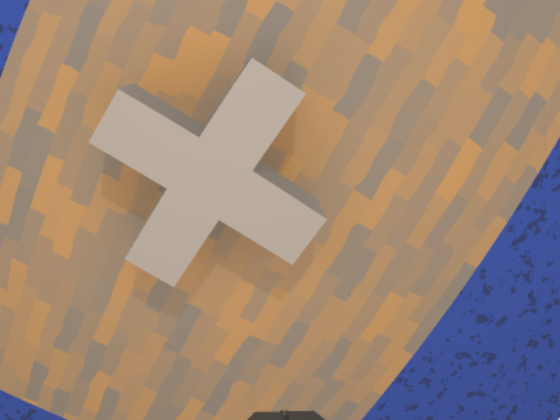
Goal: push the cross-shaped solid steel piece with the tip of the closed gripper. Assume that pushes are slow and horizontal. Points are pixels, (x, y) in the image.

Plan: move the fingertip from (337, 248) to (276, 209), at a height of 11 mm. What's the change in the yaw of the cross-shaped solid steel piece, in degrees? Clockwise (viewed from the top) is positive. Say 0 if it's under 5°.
0
